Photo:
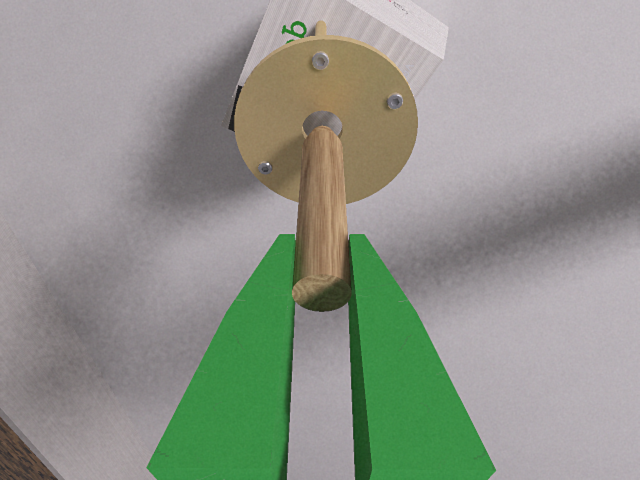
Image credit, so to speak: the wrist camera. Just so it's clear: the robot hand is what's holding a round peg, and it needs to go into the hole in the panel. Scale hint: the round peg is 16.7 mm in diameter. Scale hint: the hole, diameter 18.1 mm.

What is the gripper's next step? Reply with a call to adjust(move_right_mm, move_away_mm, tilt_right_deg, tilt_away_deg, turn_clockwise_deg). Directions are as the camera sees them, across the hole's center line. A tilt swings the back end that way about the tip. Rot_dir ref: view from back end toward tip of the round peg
adjust(0.0, 0.1, 0, 0, 0)
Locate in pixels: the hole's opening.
(322, 129)
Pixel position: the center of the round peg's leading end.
(322, 136)
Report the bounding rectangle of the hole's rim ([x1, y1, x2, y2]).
[302, 110, 342, 147]
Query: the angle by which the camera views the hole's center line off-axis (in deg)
28.7
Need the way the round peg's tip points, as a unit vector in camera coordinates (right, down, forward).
[0.01, -0.69, 0.72]
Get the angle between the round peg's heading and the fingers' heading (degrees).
0.2
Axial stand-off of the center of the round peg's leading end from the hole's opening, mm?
6 mm
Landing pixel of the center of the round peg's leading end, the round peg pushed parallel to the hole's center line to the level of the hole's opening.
(322, 129)
